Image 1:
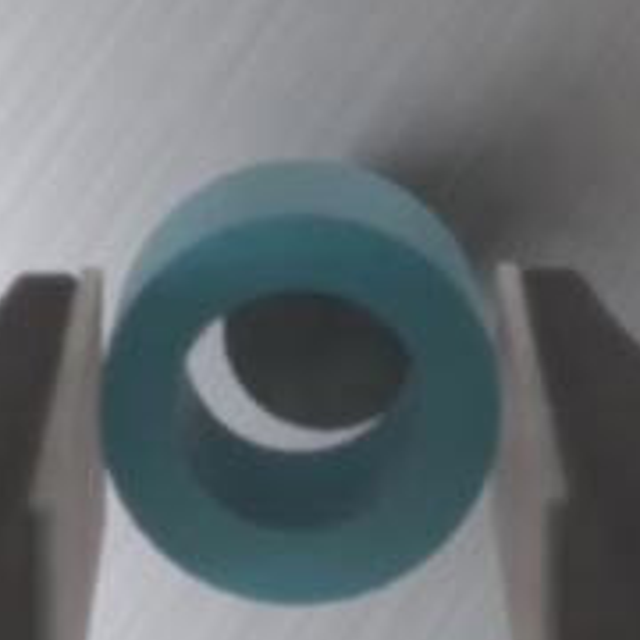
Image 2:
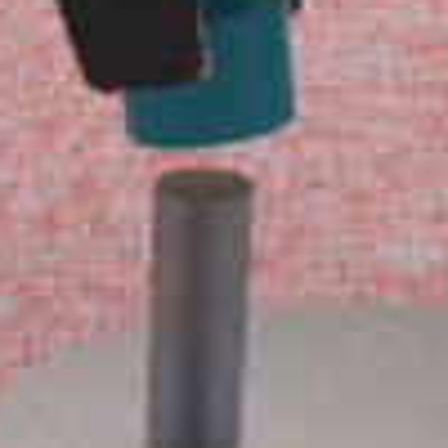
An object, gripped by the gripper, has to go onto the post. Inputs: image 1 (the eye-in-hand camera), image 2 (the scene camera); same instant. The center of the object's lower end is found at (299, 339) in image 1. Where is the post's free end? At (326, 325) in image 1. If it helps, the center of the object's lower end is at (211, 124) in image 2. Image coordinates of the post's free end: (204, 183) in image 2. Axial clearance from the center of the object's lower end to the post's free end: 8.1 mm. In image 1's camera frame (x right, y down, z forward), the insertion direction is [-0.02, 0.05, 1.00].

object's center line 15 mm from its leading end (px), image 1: (299, 407)
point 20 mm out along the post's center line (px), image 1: (323, 359)
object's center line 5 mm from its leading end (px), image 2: (207, 89)
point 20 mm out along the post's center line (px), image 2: (210, 43)
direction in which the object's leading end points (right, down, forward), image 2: [0.14, 0.86, 0.48]
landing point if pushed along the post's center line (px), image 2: (208, 180)
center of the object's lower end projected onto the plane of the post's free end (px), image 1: (302, 326)
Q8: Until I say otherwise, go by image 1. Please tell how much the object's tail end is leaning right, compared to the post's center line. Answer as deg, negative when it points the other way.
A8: +1
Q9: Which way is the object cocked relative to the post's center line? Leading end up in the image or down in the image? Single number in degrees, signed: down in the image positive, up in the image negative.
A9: -10
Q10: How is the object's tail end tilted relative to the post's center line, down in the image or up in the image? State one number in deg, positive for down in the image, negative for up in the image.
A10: +10
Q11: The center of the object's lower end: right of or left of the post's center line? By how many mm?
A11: left, 2 mm
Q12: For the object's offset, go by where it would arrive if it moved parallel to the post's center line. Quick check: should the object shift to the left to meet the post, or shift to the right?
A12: It should shift to the right.
